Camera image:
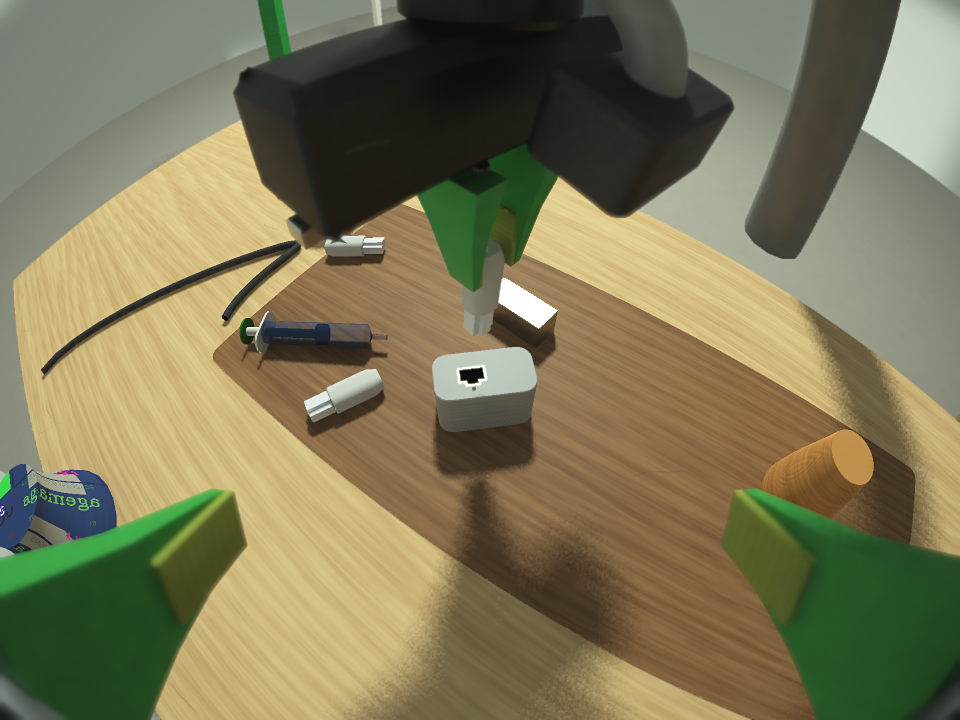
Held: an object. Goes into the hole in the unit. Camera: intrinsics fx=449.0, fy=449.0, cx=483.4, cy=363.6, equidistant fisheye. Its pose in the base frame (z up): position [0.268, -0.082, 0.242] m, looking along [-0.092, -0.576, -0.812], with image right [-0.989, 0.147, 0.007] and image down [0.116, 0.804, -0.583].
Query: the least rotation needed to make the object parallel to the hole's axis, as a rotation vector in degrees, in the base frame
[0, 4, 0]
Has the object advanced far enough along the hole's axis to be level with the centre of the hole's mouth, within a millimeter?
no
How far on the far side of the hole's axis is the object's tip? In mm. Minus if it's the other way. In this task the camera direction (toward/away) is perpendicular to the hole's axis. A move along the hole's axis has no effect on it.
5.6
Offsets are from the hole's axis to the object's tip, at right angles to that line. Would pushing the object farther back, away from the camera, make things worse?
Yes
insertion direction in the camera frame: [-0.01, 0.58, 0.81]
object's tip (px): x=477, y=326
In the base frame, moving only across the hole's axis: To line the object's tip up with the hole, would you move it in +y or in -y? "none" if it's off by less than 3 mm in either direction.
+y
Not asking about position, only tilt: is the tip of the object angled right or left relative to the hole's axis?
left
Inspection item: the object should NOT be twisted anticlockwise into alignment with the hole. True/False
True
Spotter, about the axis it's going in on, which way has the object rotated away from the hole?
Counterclockwise
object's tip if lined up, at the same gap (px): x=470, y=336
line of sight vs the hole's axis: 34 degrees
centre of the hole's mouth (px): x=471, y=374
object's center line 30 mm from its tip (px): x=482, y=278
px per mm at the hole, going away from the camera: 1.6
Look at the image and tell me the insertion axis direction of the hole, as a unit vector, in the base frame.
[0.00, 0.00, -1.00]
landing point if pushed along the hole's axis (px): x=478, y=365
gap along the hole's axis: 30.3 mm
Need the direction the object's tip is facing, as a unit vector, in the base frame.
[0.07, 0.00, -1.00]
